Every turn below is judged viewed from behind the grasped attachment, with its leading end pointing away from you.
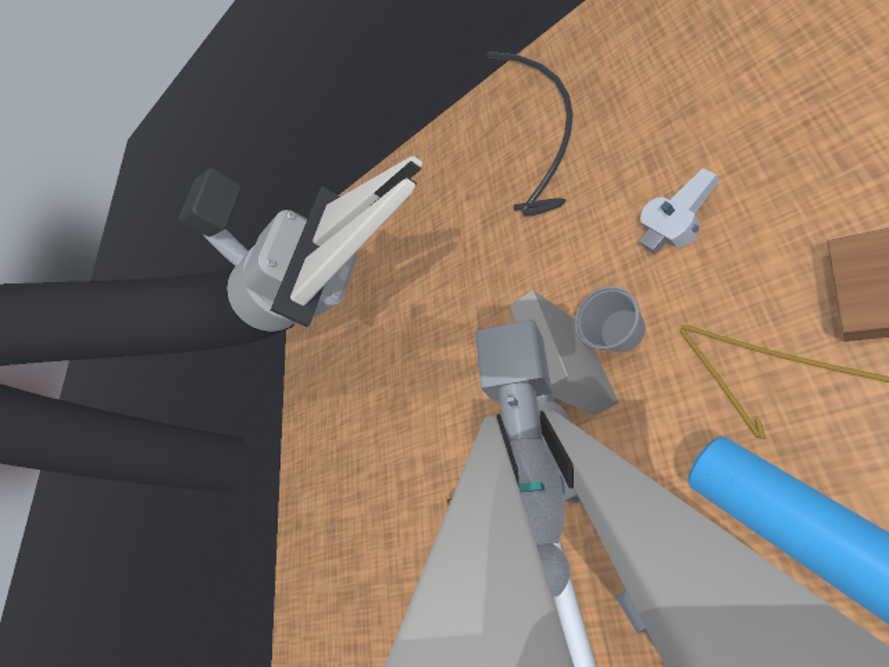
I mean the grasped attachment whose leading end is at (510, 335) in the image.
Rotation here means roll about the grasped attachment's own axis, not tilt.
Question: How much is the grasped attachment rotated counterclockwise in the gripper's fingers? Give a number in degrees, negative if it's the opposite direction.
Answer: 18
